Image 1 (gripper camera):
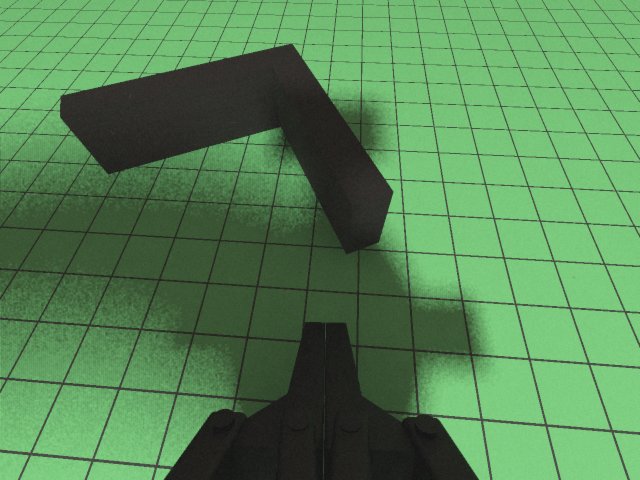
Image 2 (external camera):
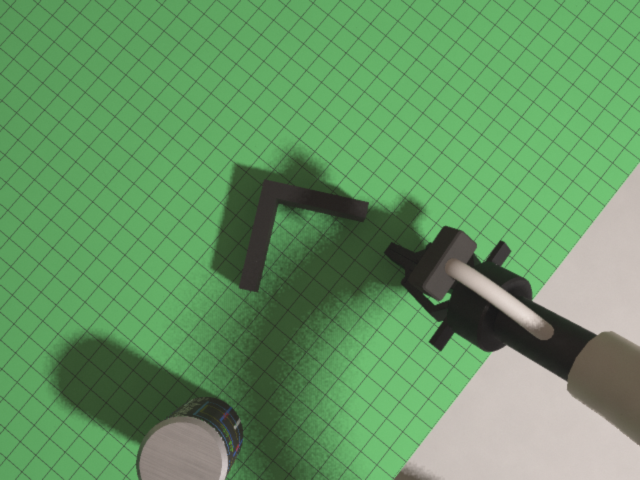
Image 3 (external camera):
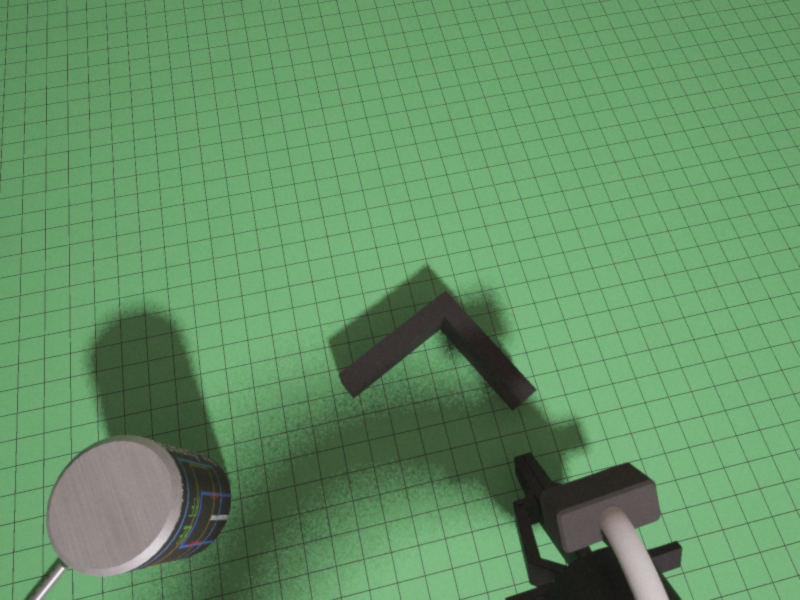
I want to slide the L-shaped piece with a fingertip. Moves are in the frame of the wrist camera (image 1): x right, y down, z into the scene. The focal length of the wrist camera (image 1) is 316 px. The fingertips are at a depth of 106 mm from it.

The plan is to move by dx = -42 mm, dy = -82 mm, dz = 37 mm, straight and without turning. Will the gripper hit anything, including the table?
No.
